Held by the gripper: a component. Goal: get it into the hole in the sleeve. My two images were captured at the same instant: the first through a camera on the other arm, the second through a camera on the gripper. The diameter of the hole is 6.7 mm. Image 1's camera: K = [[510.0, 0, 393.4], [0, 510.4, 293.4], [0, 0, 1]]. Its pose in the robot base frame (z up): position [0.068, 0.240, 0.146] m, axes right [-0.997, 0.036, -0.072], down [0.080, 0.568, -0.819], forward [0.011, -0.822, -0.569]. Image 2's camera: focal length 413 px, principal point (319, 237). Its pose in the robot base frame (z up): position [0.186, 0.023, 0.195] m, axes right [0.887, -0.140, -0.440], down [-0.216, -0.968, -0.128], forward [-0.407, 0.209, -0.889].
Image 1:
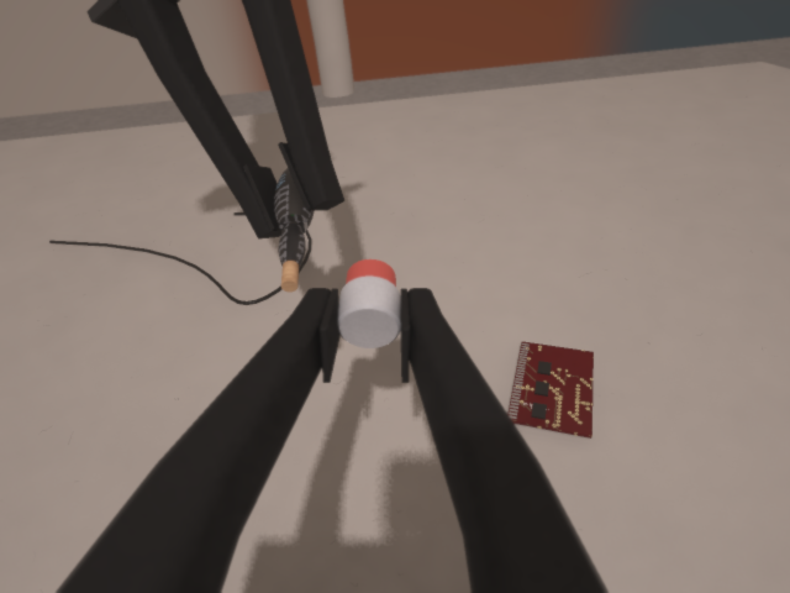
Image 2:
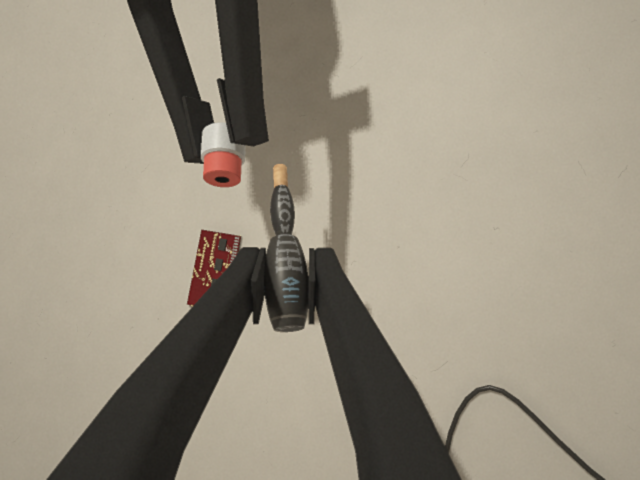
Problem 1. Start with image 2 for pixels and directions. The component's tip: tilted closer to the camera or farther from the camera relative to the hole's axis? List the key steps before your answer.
If it were straight, the component would be seen about 61° from end-on
It's seen about 56° from end-on
Its rear end leans 61 - 56 = 5° closer to the camera, so its tip points farther from the camera
Answer: farther
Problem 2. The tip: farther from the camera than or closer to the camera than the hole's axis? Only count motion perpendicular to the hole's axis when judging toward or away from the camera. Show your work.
Image 2: tip at (280, 167), hole at (222, 179)
Image 1: tip at (289, 286), hole at (371, 277)
Let g be the gap along the axis, d the offset away from image 2's camera, and s the offset to the right in image 2
s ≈ 24.9 mm
In image 2 it looks -7.1 mm out along the axis: 0.89 g + 0.45 d - 0.03 s = -7.1
In image 1 it looks -4.7 mm out along the axis: 0.67 g - 0.53 d - 0.52 s = -4.7
Solving: g = 0.4 mm, d = -15.0 mm
Answer: closer
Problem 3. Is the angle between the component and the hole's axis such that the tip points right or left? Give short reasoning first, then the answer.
Tip at (280, 167)
50 mm back along its center line: (286, 278)
If it were straight, that would be at (279, 282)
The difference has a component of 5.3 px right
At about 2.61 px/mm, that's 5.3 / 2.61 = 2.0 mm
Its rear end leans asin(2.0 / 50) = 2° that way, so its tip points left
Answer: left
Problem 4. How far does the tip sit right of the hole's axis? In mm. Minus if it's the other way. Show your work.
Tip at (280, 167), hole at (222, 179)
Gap along the axis ≈ 0.4 mm
Pushed straight in, it lands at (280, 166)
Its miss has a component of 57.6 px right
Scale that way ≈ 2.31 px/mm
Offset = 57.6 / 2.31 = 24.9 mm
Answer: 24.9
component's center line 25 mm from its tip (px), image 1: (292, 240)
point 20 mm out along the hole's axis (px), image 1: (373, 241)
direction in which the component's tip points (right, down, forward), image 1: [0.09, 0.72, -0.69]
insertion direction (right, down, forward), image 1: [0.00, 0.69, -0.72]
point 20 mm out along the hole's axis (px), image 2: (219, 221)
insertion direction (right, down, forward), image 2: [-0.03, -0.95, 0.32]
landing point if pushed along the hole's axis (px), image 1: (289, 287)
